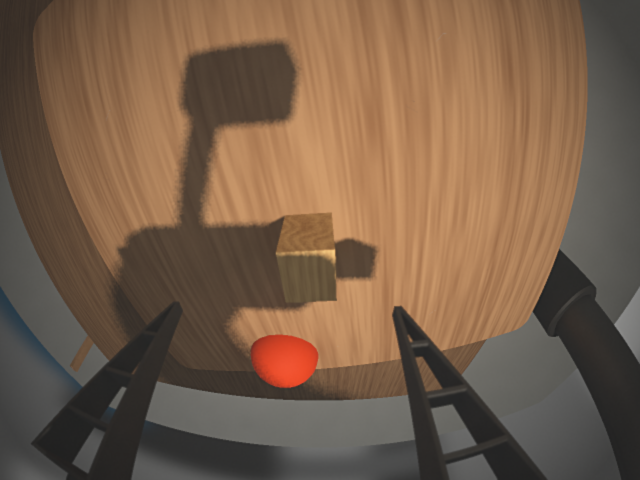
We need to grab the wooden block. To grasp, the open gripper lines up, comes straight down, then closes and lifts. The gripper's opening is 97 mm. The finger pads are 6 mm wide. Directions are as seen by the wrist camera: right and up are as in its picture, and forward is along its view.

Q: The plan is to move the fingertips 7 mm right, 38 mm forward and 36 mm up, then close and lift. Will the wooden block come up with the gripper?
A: Yes.

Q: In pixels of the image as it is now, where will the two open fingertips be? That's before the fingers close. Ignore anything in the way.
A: (221, 231) and (388, 230)

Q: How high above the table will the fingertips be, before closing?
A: 23 mm
